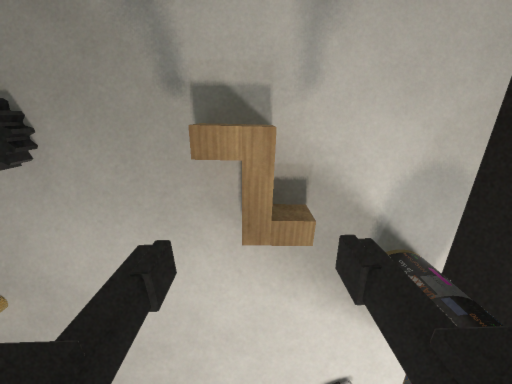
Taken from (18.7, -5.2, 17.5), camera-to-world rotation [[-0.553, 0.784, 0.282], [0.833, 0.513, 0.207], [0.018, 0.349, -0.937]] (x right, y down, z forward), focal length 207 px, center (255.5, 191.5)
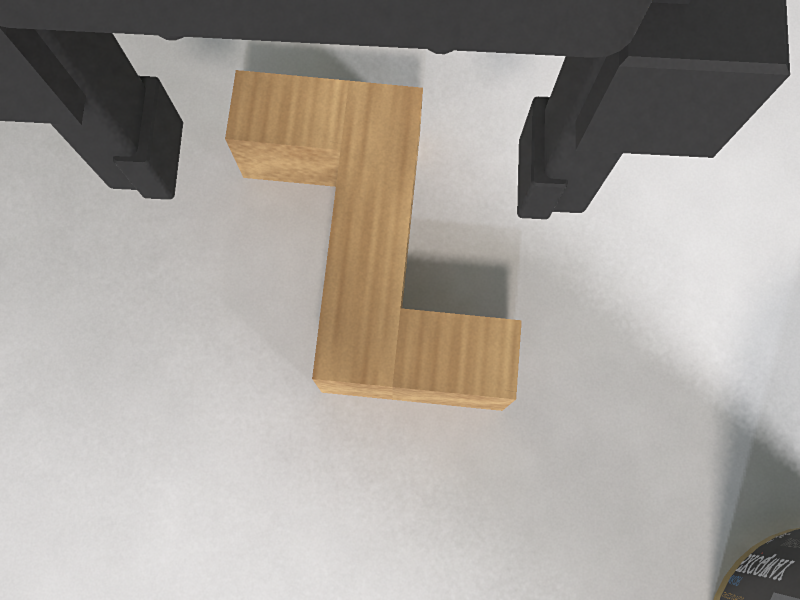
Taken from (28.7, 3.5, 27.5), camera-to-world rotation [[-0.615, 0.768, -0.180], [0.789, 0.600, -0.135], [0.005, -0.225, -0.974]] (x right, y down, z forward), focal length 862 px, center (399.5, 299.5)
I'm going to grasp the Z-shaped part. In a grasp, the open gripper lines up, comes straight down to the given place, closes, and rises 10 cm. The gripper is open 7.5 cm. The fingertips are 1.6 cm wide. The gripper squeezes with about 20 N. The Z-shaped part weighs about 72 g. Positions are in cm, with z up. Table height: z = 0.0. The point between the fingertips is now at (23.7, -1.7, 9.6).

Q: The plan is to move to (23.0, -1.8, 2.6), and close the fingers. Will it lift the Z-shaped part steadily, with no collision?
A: Yes

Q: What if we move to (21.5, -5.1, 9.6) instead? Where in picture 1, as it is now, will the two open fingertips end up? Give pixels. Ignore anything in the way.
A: (121, 180) and (310, 174)

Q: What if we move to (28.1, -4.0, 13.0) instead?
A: (23, 381) and (243, 374)

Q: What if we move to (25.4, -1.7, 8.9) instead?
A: (164, 271) and (309, 266)
